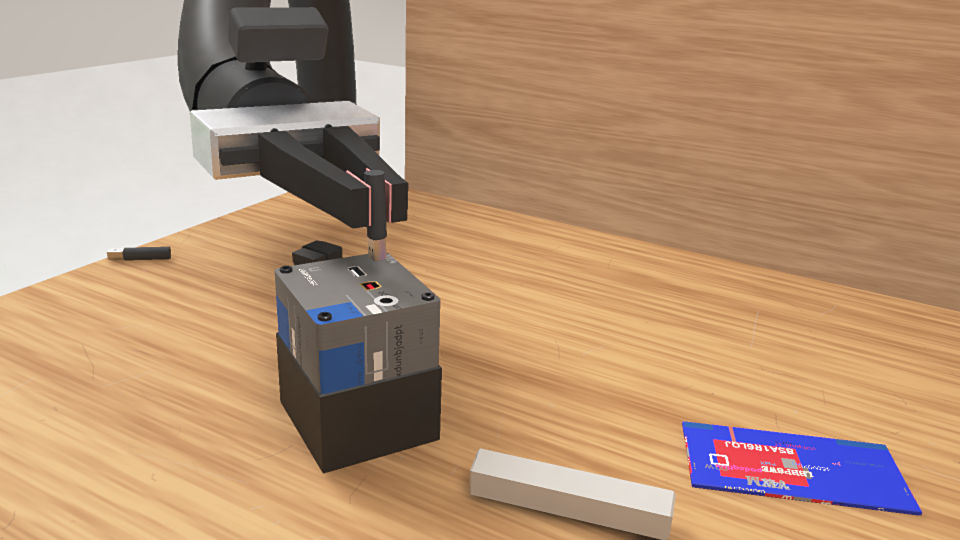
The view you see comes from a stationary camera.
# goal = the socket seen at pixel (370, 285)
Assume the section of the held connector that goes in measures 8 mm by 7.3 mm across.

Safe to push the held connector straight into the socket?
No. Roll the held connector 2 degrees clockwise, as seen from its tail end. Move the held connector 3.8 mm left and 11.7 mm towards the camera. Then guide it straight in.
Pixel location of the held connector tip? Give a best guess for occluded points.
(377, 258)
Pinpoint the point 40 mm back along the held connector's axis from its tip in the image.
(374, 184)
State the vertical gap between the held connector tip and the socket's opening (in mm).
10.3 mm
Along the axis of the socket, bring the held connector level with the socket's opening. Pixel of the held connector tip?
(378, 276)
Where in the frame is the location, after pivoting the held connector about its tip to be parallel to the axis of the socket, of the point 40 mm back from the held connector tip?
(377, 185)
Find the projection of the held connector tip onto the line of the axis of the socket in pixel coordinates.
(370, 267)
